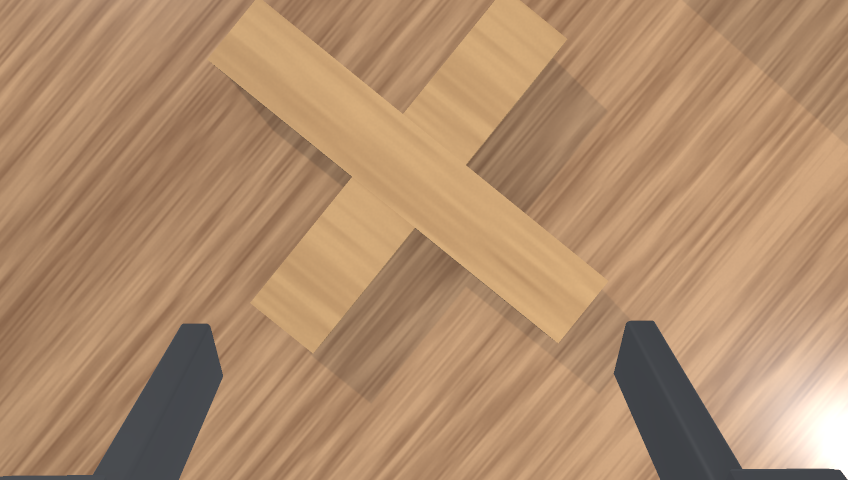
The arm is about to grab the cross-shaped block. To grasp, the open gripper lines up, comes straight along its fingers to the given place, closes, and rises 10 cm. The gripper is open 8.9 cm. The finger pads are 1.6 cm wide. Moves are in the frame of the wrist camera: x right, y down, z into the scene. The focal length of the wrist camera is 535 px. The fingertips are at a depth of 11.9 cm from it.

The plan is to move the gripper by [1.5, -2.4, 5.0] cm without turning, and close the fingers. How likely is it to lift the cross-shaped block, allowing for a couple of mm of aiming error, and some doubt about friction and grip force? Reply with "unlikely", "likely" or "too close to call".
unlikely

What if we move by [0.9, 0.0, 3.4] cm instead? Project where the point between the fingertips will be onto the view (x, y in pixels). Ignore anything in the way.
[451, 324]

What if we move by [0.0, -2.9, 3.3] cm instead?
[420, 221]

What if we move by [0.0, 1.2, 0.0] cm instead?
[419, 403]

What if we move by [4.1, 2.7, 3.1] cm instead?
[565, 422]

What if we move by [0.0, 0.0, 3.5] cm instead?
[420, 324]

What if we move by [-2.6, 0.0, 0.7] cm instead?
[306, 343]
